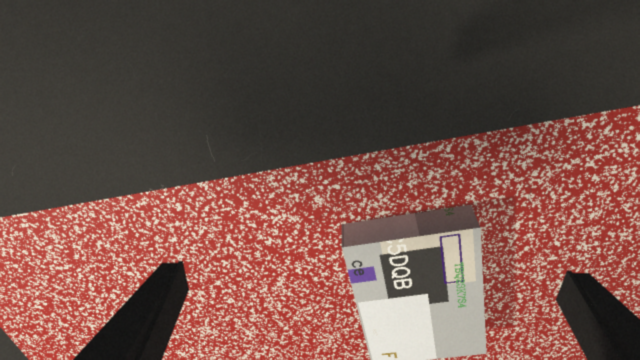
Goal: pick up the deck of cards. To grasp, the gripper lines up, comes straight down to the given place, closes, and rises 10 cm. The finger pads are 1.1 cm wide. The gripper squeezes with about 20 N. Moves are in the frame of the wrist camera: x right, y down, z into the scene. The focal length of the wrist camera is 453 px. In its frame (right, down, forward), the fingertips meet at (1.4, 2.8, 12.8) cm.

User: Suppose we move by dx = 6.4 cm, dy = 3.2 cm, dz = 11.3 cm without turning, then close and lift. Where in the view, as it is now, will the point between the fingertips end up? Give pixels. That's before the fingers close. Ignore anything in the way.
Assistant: (466, 293)

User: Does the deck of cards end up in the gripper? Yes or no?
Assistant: No

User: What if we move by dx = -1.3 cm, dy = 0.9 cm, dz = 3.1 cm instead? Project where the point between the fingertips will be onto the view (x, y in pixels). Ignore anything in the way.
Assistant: (322, 287)

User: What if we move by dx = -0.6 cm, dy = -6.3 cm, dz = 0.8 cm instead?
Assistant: (346, 62)

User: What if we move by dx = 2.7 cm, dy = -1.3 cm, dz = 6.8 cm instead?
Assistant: (415, 213)

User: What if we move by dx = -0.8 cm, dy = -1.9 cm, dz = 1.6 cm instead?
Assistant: (339, 207)

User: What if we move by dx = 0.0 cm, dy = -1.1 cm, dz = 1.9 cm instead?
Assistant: (364, 233)

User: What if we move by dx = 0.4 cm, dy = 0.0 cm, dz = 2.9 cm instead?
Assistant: (372, 261)

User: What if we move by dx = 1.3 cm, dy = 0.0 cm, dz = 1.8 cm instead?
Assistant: (403, 267)
